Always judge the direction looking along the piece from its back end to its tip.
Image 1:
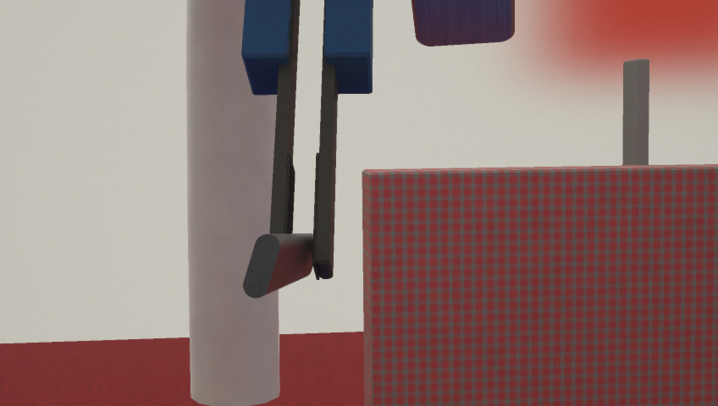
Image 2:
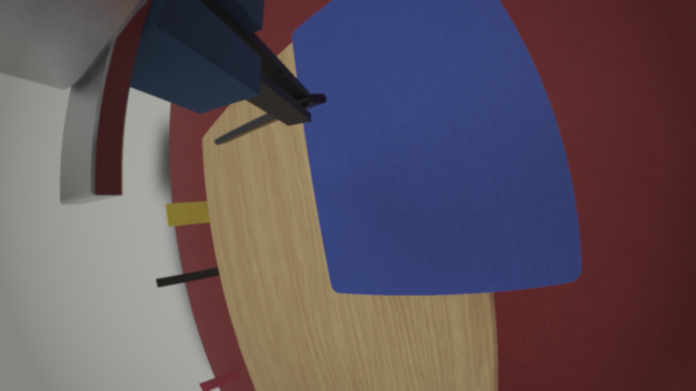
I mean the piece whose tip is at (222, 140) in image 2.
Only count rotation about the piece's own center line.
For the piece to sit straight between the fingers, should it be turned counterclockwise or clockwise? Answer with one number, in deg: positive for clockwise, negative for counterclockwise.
17

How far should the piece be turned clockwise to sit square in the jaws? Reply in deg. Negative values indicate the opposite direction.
17
